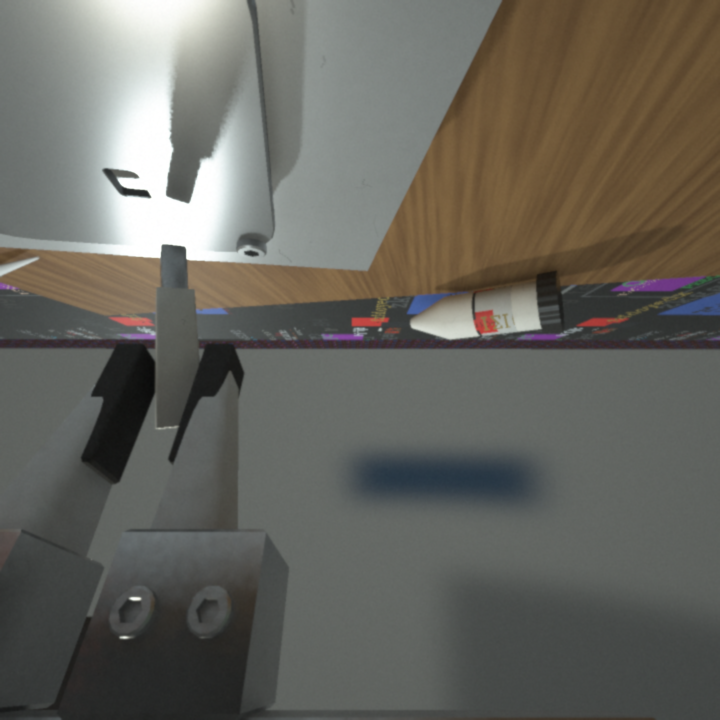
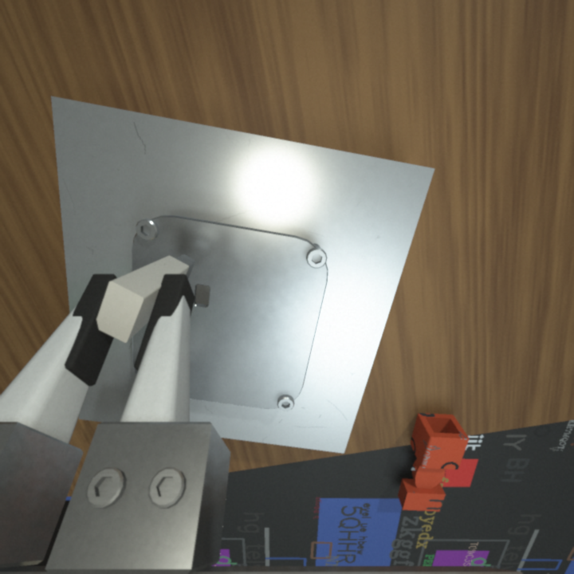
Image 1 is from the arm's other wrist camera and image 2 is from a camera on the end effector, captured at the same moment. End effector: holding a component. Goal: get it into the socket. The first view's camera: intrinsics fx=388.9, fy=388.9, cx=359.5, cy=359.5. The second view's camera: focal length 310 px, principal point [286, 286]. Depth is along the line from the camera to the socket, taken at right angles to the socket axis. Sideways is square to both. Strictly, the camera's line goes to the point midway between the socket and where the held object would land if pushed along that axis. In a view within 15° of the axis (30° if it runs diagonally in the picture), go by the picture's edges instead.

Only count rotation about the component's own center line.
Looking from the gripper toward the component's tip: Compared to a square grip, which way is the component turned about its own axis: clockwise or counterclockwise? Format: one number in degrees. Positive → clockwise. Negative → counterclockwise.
28

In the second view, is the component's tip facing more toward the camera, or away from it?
Away

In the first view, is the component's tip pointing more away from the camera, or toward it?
Away

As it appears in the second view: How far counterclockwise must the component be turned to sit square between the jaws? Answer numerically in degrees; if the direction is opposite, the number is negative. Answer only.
28
